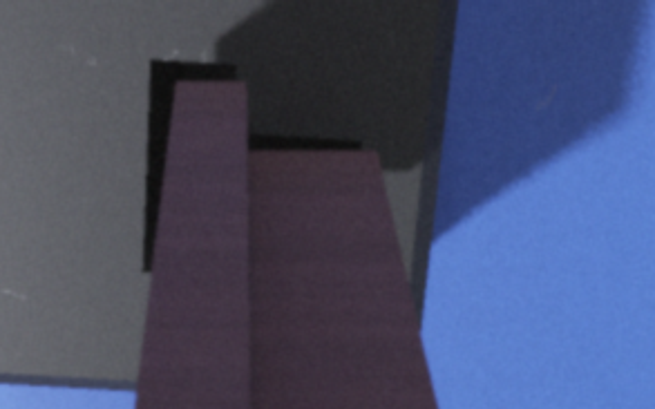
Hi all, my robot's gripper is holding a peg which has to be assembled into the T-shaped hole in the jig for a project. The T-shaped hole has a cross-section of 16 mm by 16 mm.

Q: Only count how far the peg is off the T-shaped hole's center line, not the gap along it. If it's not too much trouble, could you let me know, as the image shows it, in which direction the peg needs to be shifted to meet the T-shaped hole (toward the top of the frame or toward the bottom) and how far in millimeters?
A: Toward the bottom of the frame, 1 mm
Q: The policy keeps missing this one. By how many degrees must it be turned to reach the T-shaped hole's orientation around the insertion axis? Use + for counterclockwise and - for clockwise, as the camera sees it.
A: -3°
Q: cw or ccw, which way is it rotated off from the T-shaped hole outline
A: ccw
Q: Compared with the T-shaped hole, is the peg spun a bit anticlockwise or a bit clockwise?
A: anticlockwise
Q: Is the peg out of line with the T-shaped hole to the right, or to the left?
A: right
